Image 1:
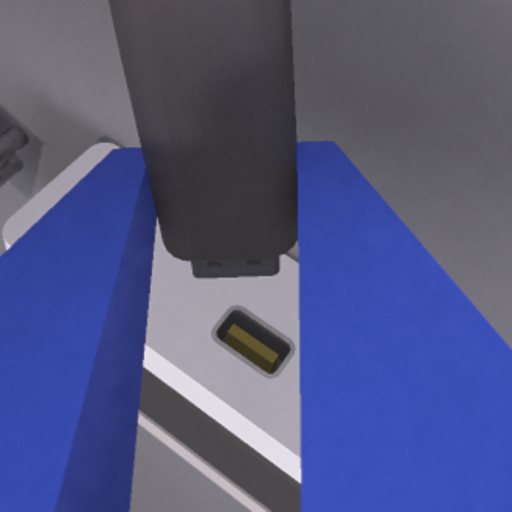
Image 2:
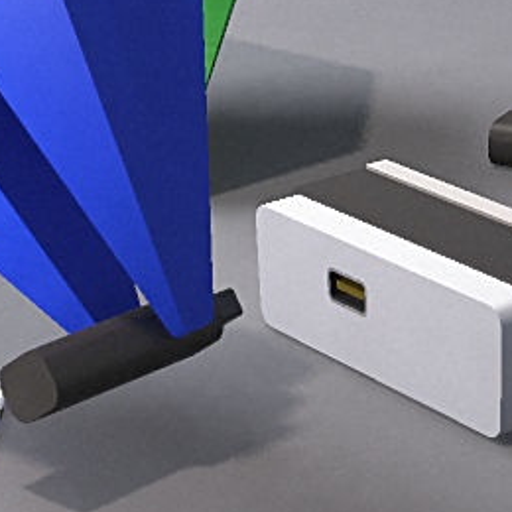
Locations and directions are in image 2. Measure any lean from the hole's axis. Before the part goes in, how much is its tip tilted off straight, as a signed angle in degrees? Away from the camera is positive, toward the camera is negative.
+9°
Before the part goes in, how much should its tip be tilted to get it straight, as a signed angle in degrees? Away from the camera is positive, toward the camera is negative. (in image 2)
-9°
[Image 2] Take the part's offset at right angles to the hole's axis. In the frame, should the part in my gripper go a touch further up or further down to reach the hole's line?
down
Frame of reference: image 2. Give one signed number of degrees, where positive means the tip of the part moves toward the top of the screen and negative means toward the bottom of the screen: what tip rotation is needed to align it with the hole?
-4
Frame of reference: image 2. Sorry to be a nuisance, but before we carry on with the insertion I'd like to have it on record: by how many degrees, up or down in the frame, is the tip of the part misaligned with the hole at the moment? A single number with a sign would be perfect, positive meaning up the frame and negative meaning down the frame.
+4°
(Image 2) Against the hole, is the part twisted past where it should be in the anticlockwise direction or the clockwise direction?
anticlockwise
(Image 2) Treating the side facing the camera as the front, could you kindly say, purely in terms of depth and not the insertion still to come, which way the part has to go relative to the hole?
Toward the back
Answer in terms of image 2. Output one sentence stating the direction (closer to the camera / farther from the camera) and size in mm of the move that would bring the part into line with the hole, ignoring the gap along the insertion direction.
Move it 3 mm farther from the camera.
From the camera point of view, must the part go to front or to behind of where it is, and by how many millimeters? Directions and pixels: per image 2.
To behind, 3 mm
